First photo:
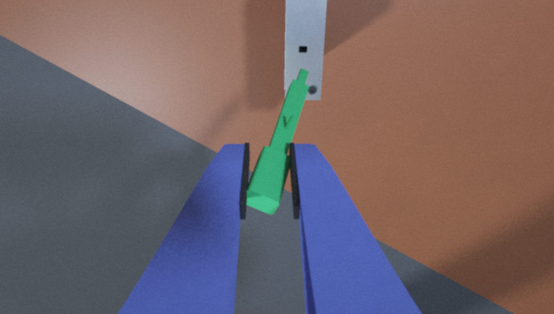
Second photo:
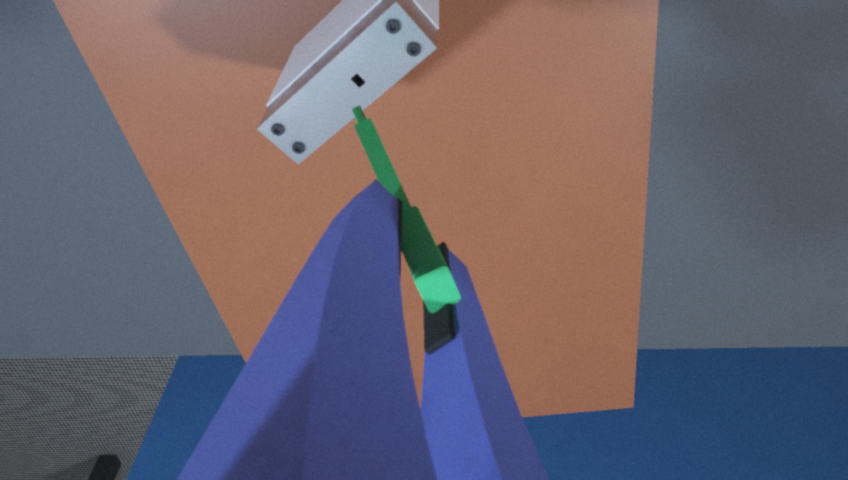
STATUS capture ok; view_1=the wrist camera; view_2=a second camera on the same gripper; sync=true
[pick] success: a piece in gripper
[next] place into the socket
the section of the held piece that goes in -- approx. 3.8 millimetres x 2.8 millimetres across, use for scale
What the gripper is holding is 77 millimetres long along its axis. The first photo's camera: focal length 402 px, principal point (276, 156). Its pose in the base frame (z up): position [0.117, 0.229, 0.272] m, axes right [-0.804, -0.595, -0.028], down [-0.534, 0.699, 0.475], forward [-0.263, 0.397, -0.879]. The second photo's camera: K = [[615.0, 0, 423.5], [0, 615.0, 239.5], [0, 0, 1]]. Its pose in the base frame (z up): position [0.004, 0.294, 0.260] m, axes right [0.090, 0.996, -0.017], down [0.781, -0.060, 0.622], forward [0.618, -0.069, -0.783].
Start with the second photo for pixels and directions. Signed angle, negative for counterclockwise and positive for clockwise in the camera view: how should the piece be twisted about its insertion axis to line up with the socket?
-22°

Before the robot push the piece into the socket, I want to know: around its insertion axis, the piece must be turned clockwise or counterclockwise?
Counterclockwise

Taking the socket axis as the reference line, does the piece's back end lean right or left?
right

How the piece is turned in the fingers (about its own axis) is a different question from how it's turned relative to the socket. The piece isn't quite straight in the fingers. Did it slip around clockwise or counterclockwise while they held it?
It slipped around clockwise, 21 degrees.

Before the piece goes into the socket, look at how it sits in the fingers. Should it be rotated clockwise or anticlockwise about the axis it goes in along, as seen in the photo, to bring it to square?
It should be rotated anticlockwise.

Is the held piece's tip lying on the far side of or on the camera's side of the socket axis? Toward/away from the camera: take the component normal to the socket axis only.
camera's side

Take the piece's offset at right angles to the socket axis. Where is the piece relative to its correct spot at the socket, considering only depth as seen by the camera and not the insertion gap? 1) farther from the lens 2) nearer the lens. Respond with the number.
2

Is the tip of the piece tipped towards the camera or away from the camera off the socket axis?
away
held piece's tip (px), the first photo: (303, 72)
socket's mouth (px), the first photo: (302, 49)
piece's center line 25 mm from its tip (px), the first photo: (293, 104)
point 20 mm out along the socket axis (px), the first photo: (304, 60)
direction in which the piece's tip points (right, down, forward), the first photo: [0.21, -0.65, 0.73]
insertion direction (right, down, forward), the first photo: [0.03, -0.48, 0.88]
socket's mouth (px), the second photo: (358, 80)
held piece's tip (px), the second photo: (358, 112)
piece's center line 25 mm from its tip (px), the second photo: (377, 155)
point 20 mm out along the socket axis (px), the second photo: (351, 109)
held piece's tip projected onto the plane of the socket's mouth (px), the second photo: (366, 74)
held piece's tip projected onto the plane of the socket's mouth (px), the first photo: (302, 56)
